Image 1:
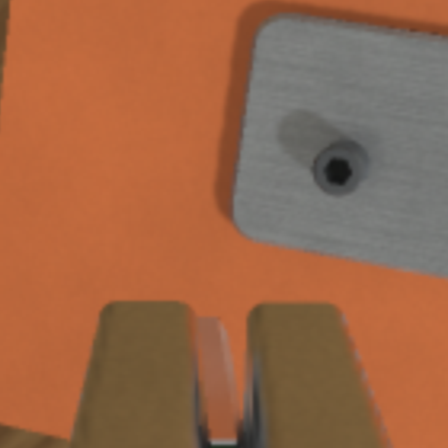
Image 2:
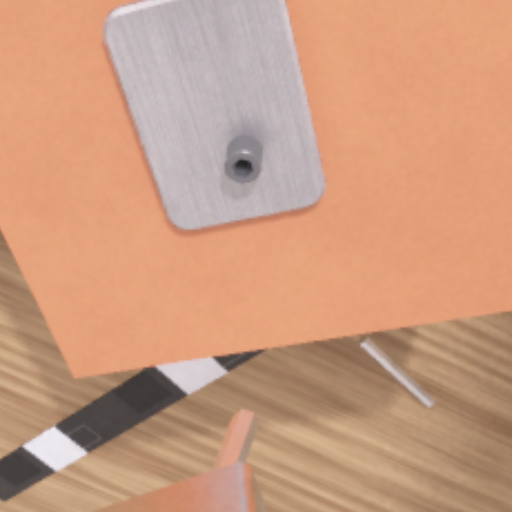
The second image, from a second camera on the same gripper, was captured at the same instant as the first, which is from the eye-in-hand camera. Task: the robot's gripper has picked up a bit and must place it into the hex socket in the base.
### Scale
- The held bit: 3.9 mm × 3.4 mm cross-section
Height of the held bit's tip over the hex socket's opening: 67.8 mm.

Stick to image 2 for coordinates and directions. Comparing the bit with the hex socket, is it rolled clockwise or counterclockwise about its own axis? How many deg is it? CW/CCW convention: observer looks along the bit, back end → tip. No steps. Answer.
7° counterclockwise
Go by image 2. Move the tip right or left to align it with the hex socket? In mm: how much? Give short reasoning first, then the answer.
Tip at (245,419), hex socket at (242,168)
Gap along the axis ≈ 67.8 mm
Pushed straight in, it lands at (266,163)
Its miss has a component of 23.1 px right
Scale that way ≈ 5.29 px/mm
Offset = 23.1 / 5.29 = 4.4 mm
Answer: 4.4 mm left
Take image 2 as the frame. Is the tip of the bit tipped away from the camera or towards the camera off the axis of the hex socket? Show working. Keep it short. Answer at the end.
If it were straight, the bit would be seen about 46° from end-on
It's seen about 33° from end-on
Its back end leans 46 - 33 = 13° towards the camera, so its tip points away from the camera
Answer: Away
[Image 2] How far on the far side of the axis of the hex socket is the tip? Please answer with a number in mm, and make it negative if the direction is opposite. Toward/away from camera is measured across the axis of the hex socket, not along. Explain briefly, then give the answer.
Image 2: tip at (245,419), hex socket at (242,168)
Image 1: tip at (207,333), hex socket at (337,171)
Let g be the gap along the axis, d the offset away from image 2's camera, and s the offset to the right in image 2
s ≈ 4.4 mm
In image 2 it looks 34.8 mm out along the axis: 0.53 g + 0.85 d - 0.02 s = 34.8
In image 1 it looks 2.6 mm across the axis (down is positive): -0.95 d + 0.32 s = 2.6
Solving: g = 67.8 mm, d = -1.3 mm
Answer: -1.3
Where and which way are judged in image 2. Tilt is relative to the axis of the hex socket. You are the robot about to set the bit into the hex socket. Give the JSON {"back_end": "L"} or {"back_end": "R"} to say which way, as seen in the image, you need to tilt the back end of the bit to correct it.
{"back_end": "R"}
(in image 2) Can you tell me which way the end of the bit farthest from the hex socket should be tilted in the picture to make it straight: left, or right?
Right
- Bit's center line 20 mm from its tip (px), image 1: (214,390)
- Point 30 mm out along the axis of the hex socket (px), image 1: (293,213)
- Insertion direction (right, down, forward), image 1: [0.30, -0.22, 0.93]
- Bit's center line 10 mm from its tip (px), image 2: (232,456)
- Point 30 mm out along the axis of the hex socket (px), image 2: (232,264)
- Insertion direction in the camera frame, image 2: [0.13, -0.73, 0.67]
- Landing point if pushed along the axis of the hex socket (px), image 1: (331,203)
